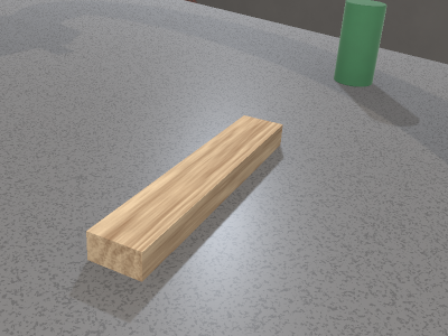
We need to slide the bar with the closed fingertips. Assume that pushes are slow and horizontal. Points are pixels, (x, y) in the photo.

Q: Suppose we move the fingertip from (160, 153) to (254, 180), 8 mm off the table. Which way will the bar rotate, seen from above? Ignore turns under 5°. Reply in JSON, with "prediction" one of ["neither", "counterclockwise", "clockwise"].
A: {"prediction": "clockwise"}

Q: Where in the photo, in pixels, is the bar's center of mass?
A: (205, 178)

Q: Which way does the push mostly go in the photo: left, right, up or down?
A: right
